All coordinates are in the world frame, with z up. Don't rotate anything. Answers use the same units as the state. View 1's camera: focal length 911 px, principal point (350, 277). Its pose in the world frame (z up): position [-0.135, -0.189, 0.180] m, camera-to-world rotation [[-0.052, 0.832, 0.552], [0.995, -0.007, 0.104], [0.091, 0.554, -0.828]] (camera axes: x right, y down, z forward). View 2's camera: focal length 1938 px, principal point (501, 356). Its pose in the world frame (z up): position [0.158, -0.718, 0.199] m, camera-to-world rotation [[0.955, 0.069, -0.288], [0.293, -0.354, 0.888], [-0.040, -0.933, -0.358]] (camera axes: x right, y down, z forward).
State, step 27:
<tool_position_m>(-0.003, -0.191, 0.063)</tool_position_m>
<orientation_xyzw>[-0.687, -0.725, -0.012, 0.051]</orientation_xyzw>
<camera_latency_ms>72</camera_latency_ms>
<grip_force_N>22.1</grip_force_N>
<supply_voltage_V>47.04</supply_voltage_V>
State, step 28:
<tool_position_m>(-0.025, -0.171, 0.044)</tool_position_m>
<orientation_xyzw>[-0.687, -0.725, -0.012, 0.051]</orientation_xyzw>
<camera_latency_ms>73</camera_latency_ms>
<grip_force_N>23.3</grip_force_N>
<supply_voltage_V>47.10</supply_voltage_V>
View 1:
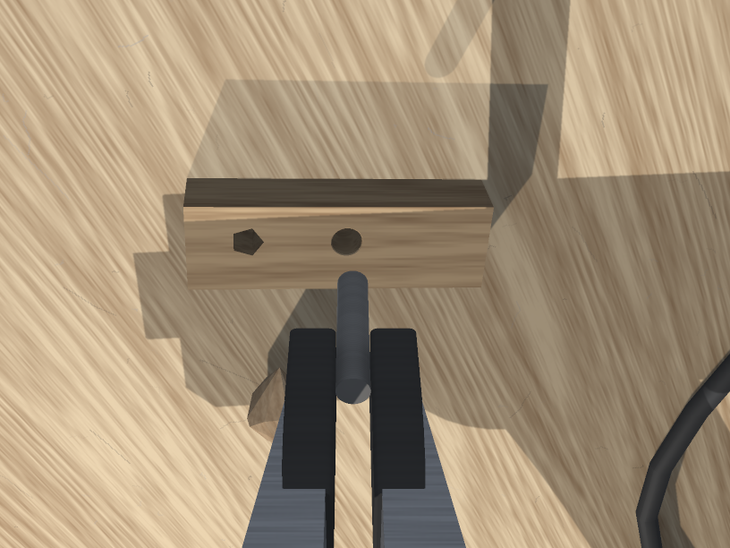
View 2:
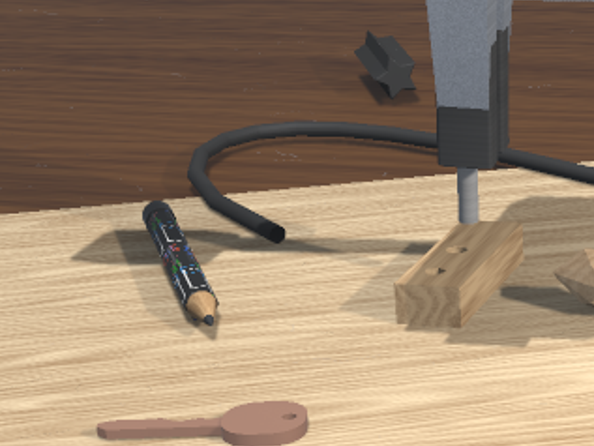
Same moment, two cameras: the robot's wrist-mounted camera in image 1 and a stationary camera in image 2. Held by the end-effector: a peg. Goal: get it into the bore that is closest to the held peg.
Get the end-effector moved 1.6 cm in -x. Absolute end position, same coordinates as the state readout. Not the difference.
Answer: (-0.041, -0.171, 0.044)
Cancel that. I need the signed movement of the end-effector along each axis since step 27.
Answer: (-0.022, 0.020, -0.019)
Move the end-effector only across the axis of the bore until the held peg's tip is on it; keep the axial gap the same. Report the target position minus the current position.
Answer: (-0.004, -0.001, 0.000)
